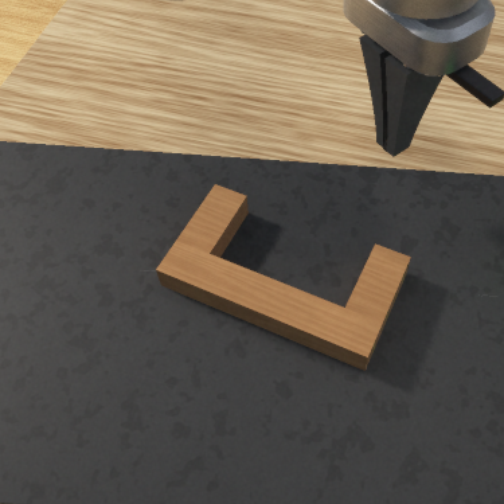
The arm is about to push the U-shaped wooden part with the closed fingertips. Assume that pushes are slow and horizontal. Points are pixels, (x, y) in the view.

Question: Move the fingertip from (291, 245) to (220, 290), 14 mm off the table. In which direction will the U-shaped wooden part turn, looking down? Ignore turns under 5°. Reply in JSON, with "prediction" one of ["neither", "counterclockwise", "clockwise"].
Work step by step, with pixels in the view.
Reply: In the view, it goes mostly left.
The center of mass is at (278, 283).
The push's line passes above the center of mass.
Pushing left, above the center of mass, turns it counterclockwise.
Answer: {"prediction": "counterclockwise"}
